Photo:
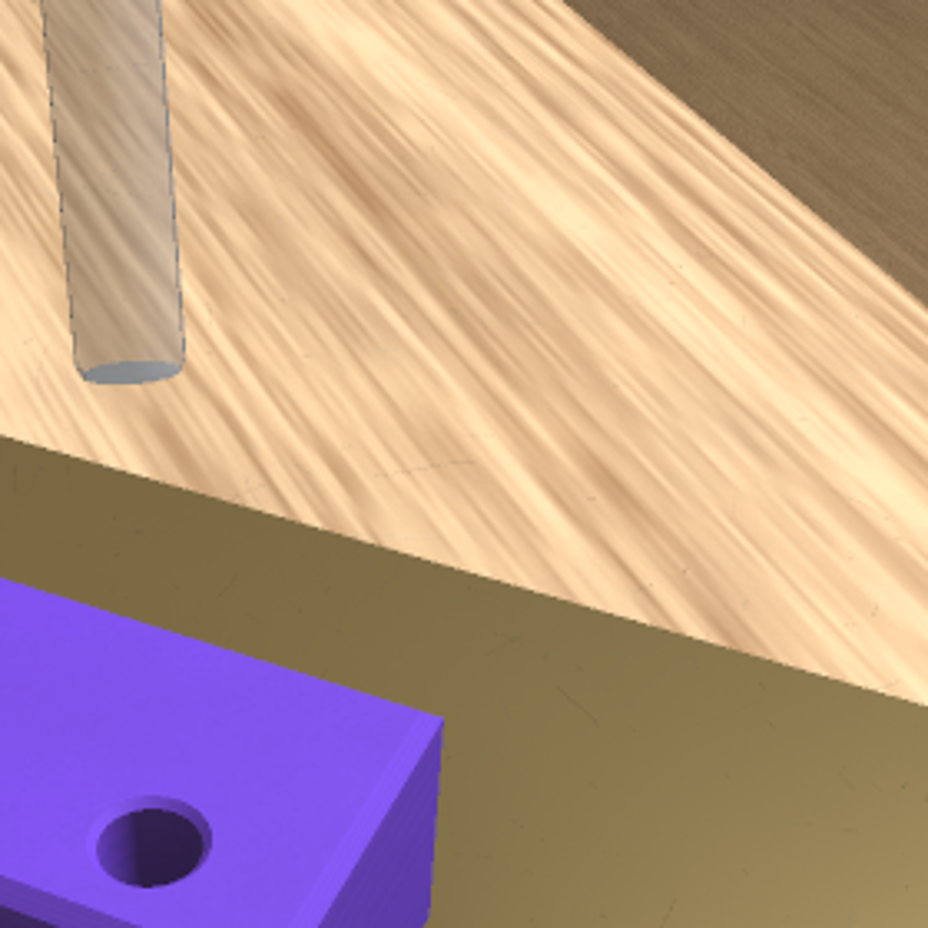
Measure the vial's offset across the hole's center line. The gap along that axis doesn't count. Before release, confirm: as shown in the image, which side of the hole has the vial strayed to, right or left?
Right
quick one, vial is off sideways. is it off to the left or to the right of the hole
to the right
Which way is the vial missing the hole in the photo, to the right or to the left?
It's missing it to the right.
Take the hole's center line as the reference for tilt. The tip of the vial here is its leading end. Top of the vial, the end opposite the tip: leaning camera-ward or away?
Away
